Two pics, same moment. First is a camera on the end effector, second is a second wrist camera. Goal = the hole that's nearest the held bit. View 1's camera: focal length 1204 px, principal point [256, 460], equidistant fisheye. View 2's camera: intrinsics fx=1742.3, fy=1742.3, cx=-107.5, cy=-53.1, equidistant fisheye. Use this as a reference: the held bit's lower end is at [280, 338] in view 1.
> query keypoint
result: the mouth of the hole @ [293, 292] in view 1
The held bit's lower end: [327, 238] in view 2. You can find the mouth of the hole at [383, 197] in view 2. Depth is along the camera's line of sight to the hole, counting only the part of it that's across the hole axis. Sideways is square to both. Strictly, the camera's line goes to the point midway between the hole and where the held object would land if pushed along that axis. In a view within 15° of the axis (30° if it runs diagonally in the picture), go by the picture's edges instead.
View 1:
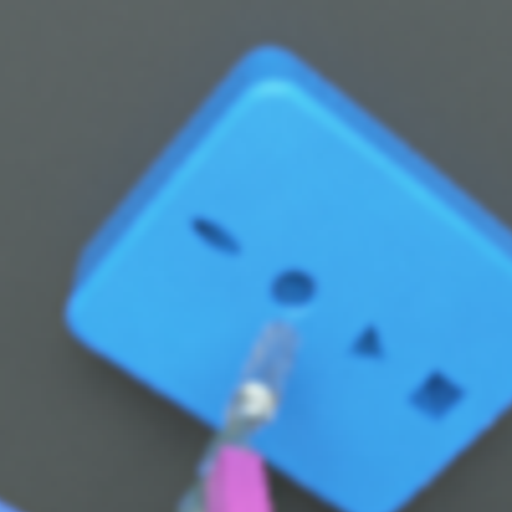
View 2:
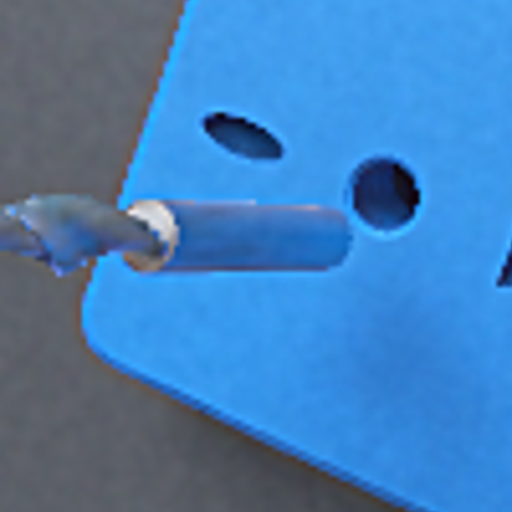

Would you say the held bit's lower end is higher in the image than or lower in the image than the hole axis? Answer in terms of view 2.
Lower

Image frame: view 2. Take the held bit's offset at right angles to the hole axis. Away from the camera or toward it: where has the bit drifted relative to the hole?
Away from it

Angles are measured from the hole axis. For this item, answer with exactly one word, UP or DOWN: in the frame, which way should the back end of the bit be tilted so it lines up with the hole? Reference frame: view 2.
DOWN

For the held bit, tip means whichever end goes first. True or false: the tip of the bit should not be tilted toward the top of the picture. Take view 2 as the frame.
False

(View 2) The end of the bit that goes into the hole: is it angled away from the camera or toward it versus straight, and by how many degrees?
Toward the camera, 8°

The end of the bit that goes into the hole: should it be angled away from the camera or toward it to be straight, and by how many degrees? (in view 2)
Away from the camera, 8°

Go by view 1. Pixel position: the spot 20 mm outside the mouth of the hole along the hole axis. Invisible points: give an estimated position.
[300, 345]

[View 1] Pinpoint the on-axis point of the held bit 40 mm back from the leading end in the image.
[246, 421]

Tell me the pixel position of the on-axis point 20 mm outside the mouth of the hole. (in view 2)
[334, 221]

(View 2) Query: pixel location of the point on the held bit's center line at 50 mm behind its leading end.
[35, 233]

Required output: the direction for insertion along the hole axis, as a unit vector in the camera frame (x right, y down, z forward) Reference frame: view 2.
[0.52, 0.01, 0.85]

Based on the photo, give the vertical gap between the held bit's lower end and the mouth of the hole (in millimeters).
14.3 mm

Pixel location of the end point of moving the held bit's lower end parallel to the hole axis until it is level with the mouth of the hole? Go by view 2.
[363, 220]

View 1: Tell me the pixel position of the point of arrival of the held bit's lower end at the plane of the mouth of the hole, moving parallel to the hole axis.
[276, 301]

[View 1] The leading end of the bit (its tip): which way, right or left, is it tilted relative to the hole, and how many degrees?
Right, 9°

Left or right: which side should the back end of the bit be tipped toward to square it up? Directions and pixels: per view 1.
Right

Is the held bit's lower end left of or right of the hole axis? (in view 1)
Left

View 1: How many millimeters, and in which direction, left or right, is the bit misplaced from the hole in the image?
3.4 mm, left

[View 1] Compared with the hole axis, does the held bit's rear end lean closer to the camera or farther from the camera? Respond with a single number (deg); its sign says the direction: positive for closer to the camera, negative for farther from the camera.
13

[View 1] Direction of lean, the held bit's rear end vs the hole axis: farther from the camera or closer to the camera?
Closer
